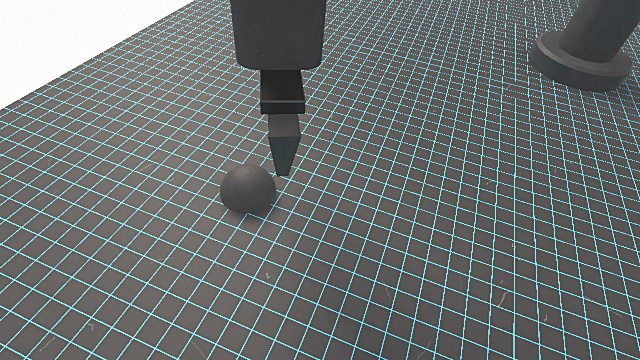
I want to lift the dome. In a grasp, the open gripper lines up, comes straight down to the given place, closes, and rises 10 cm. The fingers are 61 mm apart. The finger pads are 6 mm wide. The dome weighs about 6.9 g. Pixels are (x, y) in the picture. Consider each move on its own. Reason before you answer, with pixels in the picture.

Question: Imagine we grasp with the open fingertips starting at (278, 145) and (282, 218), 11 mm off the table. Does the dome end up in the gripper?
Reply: Way in: clear.
Between the pads: nothing. They close 4 mm to the side of it.
Answer: No

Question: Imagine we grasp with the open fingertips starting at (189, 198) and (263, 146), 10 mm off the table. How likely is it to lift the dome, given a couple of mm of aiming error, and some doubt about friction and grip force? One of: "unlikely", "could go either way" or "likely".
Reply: Way in: clear.
The fingers overlap it by 3 mm from their tips.
They only catch its edge, so the first finger pushes it aside.
Answer: unlikely
